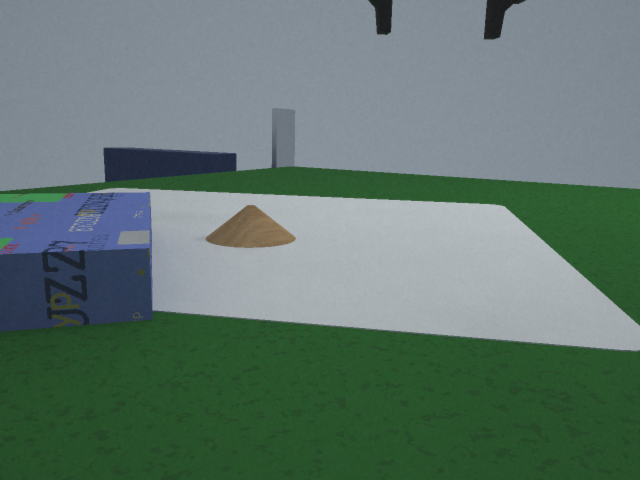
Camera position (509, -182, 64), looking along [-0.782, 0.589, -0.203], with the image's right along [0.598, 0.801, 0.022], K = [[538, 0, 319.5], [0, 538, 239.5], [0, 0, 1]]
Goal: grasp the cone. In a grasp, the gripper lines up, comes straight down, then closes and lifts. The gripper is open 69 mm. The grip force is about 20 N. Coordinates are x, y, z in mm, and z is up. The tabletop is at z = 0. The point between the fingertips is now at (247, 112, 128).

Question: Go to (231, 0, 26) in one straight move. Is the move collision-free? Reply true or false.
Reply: true
